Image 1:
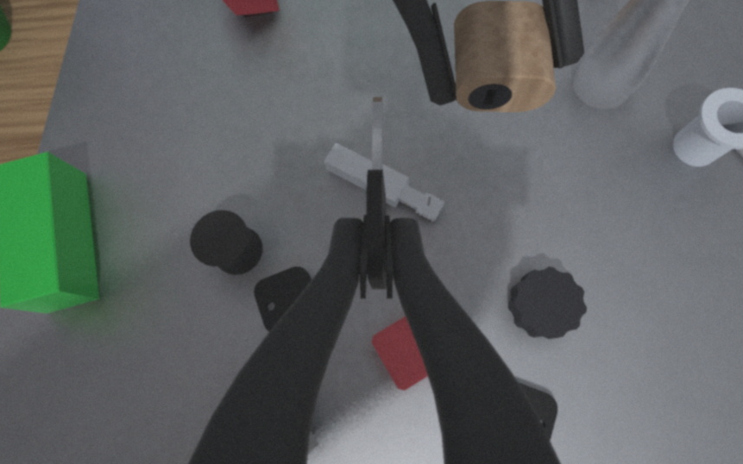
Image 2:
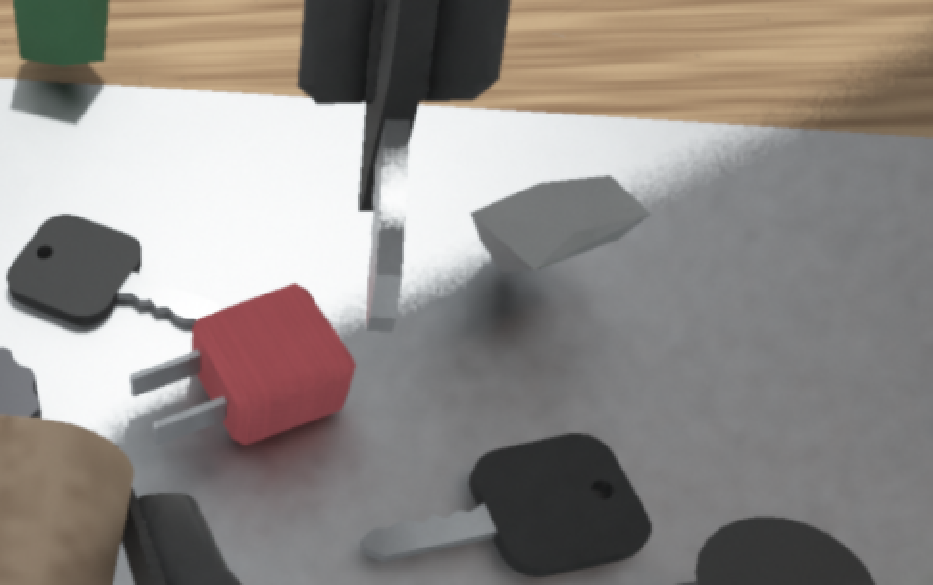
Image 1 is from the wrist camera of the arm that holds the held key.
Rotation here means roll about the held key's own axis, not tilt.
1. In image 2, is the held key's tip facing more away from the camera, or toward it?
Toward
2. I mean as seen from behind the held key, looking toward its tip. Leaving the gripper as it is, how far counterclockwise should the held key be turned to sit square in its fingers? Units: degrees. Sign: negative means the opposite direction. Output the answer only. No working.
-3.4
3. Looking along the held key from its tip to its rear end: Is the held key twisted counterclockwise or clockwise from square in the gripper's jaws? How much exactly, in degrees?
Clockwise, 3.4°
